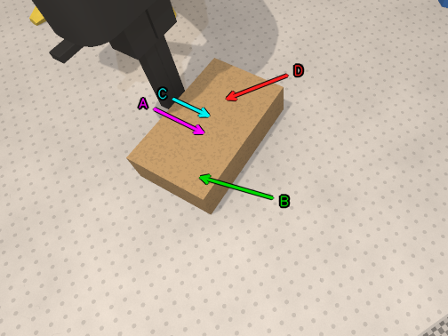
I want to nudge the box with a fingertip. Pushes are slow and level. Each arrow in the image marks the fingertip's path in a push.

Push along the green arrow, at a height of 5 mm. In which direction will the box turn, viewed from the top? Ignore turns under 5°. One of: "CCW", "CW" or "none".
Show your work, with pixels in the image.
The push goes from (272, 197) to (201, 177).
In the image, it goes mostly left.
The center of mass is at (212, 131). Projected to the push's height, it's at (215, 138).
The push's line passes below the center of mass.
Pushing left, below the center of mass, turns it clockwise.
Answer: CW
